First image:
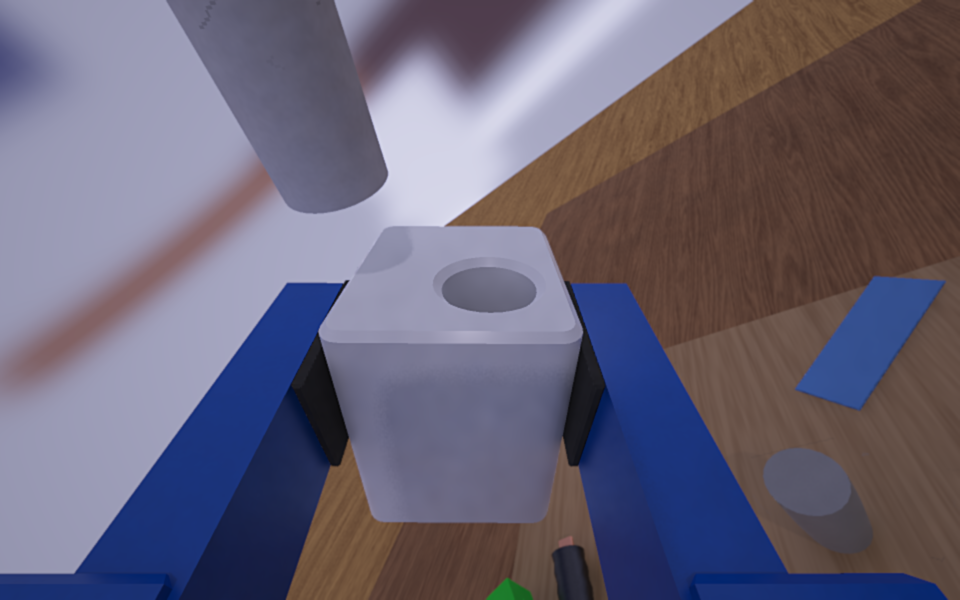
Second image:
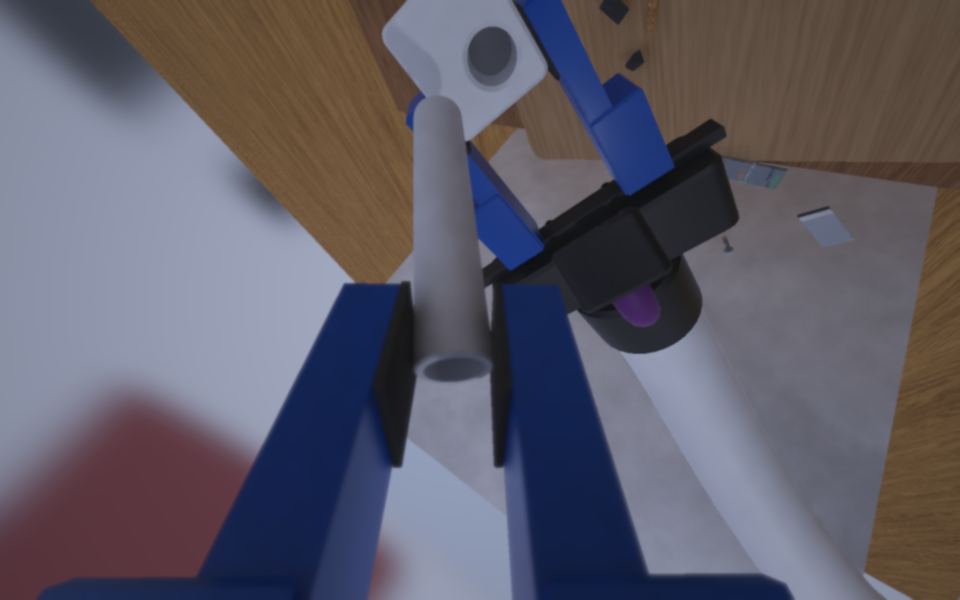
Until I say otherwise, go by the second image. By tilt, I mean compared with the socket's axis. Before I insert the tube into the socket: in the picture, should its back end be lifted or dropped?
Lifted
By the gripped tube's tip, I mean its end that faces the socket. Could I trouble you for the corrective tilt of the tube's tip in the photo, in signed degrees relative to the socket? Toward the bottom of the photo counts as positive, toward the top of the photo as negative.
+17°
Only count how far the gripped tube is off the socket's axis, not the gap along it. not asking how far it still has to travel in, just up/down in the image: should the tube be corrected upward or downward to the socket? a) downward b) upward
b
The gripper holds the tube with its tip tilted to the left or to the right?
The tip is tilted to the left.
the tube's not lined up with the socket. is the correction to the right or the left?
to the right
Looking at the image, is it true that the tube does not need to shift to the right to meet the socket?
No
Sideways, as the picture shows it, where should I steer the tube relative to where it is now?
Further right
